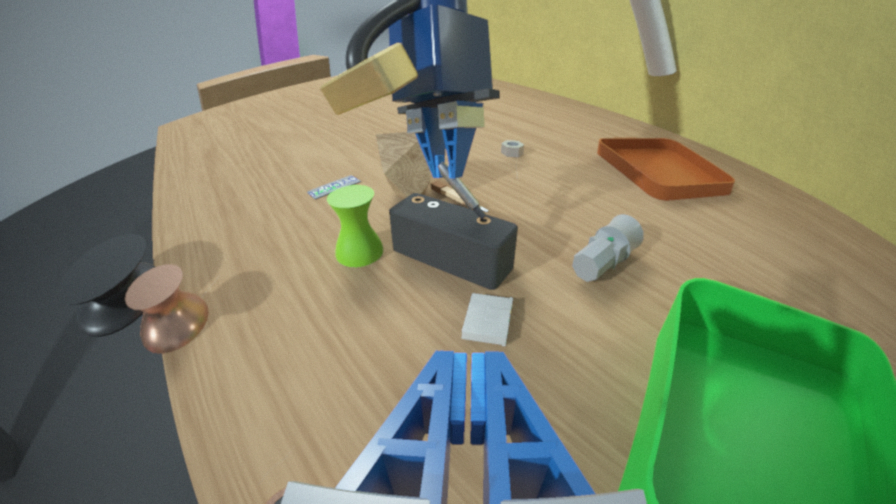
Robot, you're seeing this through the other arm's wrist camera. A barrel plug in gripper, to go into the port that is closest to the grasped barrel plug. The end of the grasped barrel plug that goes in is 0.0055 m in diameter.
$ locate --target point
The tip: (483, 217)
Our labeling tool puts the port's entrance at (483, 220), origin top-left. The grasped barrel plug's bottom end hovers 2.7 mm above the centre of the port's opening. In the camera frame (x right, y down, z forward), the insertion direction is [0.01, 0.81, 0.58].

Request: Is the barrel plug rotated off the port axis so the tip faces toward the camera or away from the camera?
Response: toward
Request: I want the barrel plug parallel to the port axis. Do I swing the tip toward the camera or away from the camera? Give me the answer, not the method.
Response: away
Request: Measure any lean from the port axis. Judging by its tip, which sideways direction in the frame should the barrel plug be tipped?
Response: Left
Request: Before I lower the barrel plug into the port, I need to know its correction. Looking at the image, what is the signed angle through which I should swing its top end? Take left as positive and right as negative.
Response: -39.9°
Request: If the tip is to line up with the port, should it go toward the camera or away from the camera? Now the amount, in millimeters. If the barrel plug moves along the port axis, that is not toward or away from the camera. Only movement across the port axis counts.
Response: 0.0 mm
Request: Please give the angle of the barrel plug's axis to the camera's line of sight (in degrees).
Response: 75.5°
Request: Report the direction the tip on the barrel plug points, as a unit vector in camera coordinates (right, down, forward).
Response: [0.63, 0.73, 0.26]
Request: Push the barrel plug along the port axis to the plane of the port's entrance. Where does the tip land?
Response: (483, 220)
